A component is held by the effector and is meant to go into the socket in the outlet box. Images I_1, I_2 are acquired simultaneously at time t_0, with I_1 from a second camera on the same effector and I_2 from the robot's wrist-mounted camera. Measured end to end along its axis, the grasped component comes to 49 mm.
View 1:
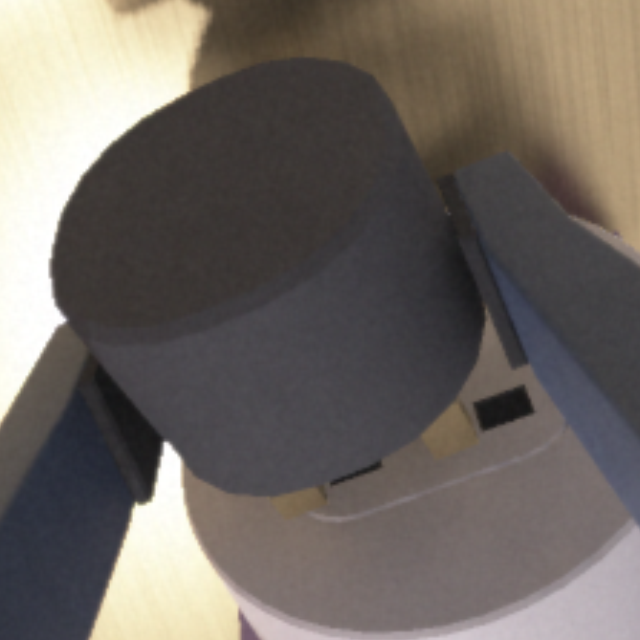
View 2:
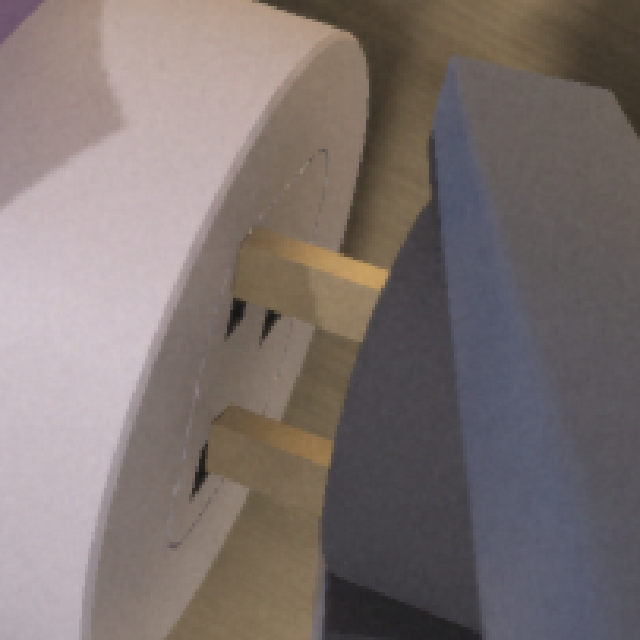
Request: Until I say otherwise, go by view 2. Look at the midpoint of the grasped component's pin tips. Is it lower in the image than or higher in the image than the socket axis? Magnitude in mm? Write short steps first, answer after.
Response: Tip at [268, 309], socket at [253, 341]
Gap along the axis ≈ 1.9 mm
Pushed straight in, it lands at [252, 304]
Its miss has a component of 34.6 px up in the image
Scale that way ≈ 8.95 px/mm
Offset = 34.6 / 8.95 = 3.9 mm
=> Higher, 3.9 mm
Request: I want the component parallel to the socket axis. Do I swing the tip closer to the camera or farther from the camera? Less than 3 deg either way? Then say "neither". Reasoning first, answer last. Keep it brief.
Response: If it were straight, the component would be seen about 78° from end-on
It's seen about 72° from end-on
Its back end leans 78 - 72 = 6° closer to the camera, so its tip points farther from the camera
=> Closer
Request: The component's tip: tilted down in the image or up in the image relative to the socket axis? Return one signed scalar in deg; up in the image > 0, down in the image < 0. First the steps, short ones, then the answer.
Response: Tip at [268, 309]
20 mm back along its center line: [433, 369]
If it were straight, that would be at [436, 367]
The difference has a component of 2.8 px down in the image
At about 9.31 px/mm, that's 2.8 / 9.31 = 0.3 mm
Its back end leans asin(0.3 / 20) = 1° that way, so its tip points up in the image
=> 1
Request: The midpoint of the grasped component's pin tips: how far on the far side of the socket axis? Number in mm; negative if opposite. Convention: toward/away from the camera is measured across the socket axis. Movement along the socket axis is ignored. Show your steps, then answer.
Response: View 2: tip at [268, 309], socket at [253, 341]
View 1: tip at [366, 415], socket at [414, 385]
Let g be the gap along the axis, d the offset away from view 2's camera, and s the offset downward in view 2
s ≈ -3.9 mm
In view 2 it looks 0.3 mm out along the axis: 0.98 g + 0.2 d = 0.3
In view 1 it looks -8.0 mm across the axis (right is positive): 0.67 d + 0.74 s = -8.0
Solving: g = 1.9 mm, d = -7.6 mm
=> -7.6
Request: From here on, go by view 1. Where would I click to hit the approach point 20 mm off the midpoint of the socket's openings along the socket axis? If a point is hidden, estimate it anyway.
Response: [368, 286]
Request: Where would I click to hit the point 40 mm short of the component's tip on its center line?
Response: [246, 230]
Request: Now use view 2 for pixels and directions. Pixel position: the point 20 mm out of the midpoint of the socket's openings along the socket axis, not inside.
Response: [413, 396]
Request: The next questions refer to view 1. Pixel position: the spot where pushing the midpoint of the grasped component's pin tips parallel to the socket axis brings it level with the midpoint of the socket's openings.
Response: [371, 424]
